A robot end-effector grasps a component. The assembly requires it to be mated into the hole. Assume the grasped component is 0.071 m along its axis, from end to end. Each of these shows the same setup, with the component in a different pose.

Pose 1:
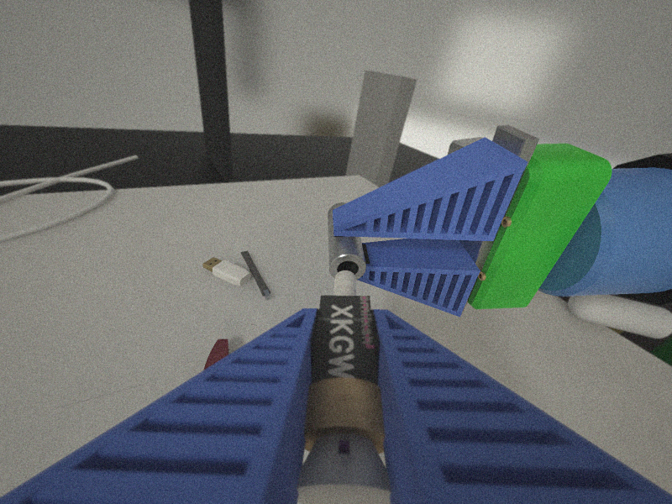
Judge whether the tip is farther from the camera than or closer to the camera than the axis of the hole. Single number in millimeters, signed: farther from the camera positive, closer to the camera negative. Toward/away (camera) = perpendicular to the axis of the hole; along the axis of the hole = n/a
-2.5

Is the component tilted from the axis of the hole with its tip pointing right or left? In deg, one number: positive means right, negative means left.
+4

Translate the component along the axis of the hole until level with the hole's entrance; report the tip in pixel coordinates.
(344, 265)

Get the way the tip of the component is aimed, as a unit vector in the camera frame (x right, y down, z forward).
[0.03, -0.62, 0.78]

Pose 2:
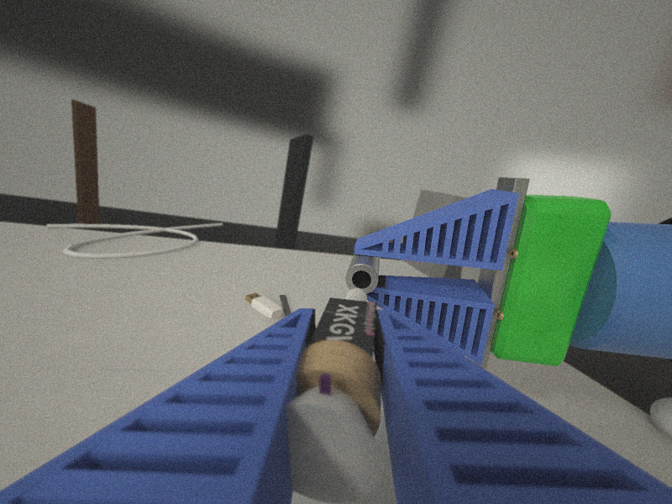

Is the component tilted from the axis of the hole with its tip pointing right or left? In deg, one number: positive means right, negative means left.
0

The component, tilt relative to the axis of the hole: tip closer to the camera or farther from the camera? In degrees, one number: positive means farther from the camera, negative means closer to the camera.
0

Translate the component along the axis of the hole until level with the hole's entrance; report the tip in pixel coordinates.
(361, 279)

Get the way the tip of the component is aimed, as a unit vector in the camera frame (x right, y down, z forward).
[0.18, -0.28, 0.94]

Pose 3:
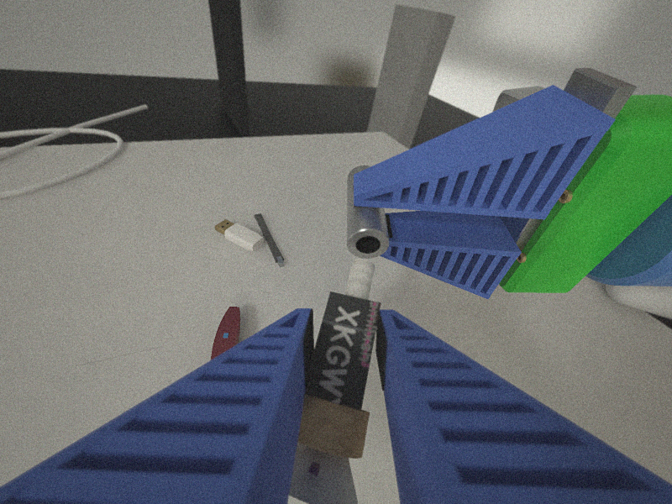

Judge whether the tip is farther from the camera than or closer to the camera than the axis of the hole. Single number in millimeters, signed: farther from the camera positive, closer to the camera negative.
+3.5

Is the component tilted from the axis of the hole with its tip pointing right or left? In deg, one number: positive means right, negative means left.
+15

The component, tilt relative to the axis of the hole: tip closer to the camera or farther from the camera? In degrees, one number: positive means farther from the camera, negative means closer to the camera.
-14

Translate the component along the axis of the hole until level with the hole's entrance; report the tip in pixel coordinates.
(363, 251)

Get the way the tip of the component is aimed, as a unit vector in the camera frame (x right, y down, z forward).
[0.25, -0.86, 0.45]
